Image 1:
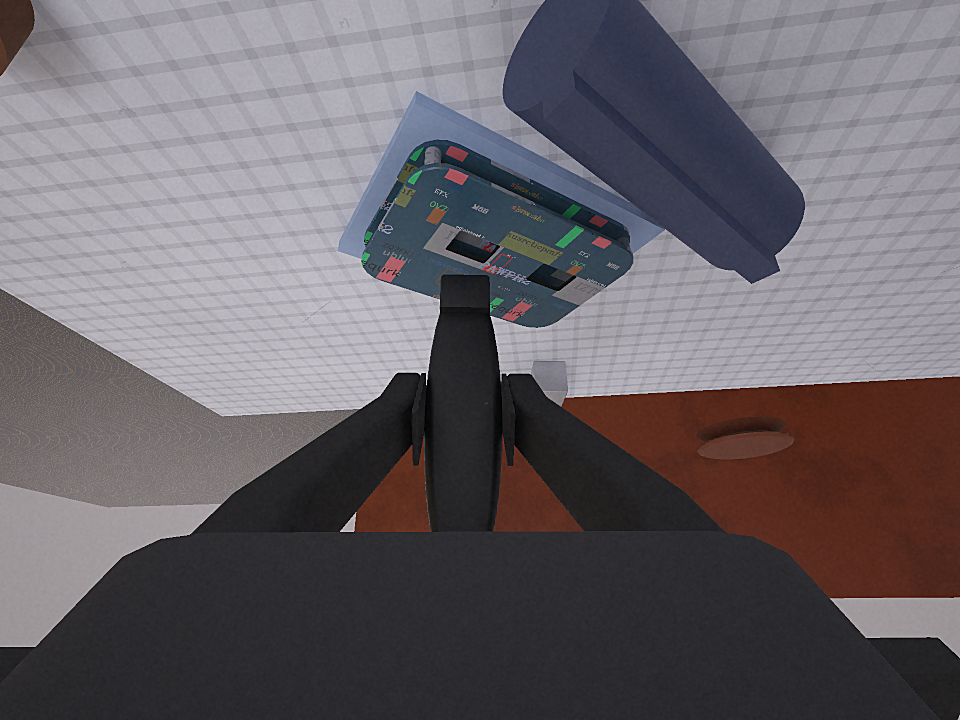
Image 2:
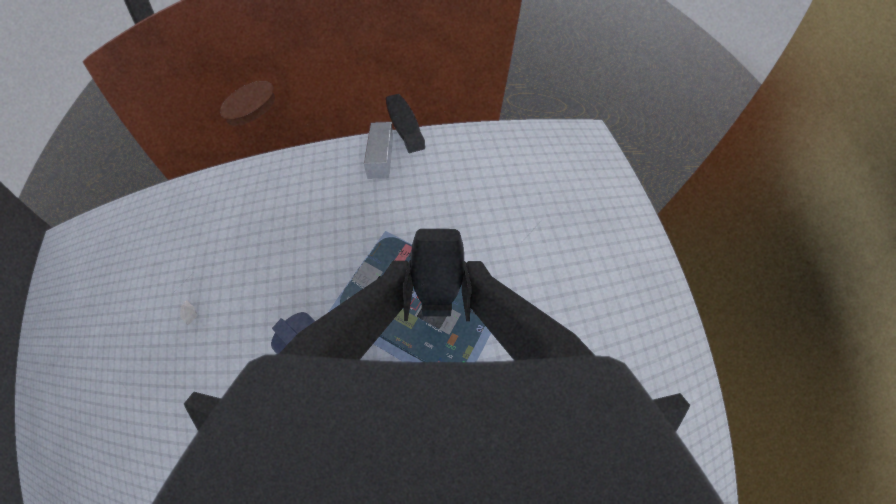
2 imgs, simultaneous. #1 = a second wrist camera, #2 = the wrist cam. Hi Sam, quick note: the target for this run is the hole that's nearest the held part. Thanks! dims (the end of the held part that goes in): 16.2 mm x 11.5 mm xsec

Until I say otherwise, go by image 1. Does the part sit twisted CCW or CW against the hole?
It sits twisted 29° CCW.
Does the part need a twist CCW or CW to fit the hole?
It needs a 29° twist CW.
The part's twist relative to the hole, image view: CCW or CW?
CCW
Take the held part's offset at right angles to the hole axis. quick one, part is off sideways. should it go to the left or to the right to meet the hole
to the right
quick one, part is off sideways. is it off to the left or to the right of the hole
to the left
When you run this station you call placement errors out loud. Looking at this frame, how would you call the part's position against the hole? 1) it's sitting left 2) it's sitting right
1
